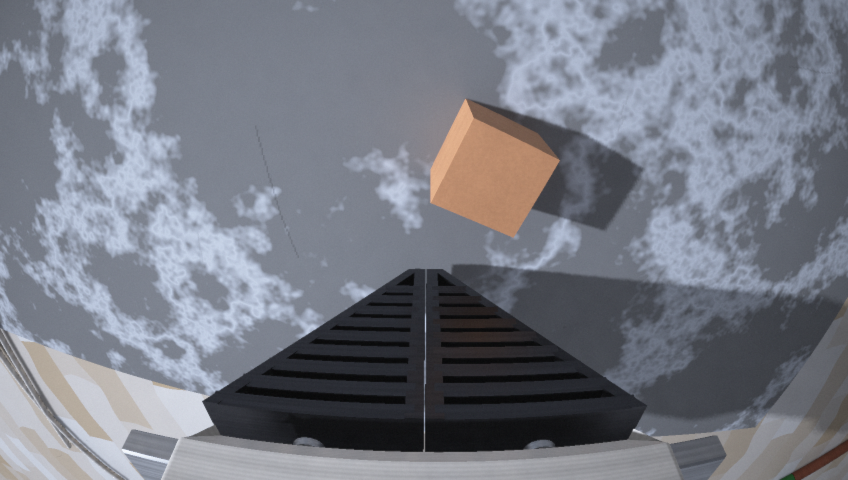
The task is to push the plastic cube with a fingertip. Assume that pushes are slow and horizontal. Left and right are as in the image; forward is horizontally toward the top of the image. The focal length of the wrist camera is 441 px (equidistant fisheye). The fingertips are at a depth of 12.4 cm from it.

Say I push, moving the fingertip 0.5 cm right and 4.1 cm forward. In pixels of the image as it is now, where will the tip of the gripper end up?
(446, 156)

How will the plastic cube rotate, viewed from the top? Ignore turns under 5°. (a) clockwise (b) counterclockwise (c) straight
a
